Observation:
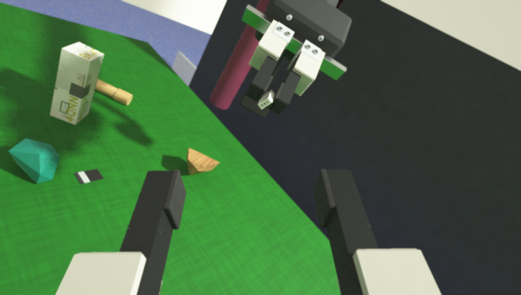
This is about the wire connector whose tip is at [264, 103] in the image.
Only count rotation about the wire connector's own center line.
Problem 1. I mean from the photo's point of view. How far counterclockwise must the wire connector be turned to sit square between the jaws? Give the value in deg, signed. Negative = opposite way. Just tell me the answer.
23
